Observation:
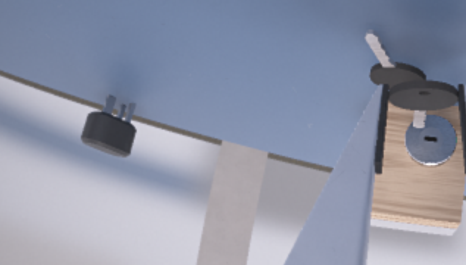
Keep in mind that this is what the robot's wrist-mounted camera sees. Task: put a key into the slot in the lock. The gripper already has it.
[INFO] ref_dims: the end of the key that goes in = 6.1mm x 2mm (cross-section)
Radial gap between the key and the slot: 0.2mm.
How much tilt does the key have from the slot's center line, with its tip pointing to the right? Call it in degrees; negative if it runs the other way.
-2
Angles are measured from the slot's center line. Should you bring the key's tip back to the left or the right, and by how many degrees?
The right, 2°
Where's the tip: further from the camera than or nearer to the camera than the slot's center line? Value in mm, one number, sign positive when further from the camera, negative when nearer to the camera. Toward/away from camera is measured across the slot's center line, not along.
2
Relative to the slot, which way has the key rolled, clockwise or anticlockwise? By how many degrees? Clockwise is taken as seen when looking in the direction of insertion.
Can't tell exactly from this view: probably between 1 degree anticlockwise and 30 degrees anticlockwise. I'd look again from closer, or from another side.
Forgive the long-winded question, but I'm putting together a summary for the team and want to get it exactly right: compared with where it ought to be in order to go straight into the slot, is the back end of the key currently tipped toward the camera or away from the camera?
Toward
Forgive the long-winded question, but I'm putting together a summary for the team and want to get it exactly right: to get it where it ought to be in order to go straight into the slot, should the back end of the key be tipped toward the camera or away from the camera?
Away
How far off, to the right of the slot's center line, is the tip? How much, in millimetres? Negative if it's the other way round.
-5
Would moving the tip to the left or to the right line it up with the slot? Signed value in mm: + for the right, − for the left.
5
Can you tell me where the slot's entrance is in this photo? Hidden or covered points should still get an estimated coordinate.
(430, 139)
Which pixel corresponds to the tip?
(419, 125)
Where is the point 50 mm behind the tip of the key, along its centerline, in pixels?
(424, 87)
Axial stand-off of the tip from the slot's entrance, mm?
Can't tell exactly at this size: probably 0 to 21 mm. A closer look would help.
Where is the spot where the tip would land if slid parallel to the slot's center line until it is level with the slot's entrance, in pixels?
(420, 135)
